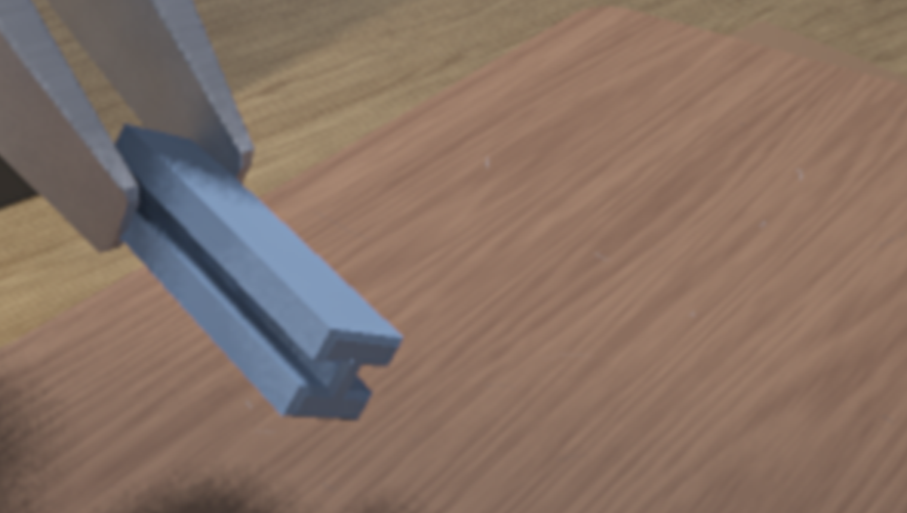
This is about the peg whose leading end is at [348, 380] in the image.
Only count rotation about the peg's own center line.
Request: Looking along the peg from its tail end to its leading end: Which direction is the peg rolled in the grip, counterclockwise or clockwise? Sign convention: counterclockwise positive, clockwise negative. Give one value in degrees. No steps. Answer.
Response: +27
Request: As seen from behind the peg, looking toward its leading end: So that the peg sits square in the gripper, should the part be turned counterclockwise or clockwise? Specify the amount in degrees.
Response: 27 degrees clockwise
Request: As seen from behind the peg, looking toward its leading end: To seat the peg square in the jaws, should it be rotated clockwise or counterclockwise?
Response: Clockwise
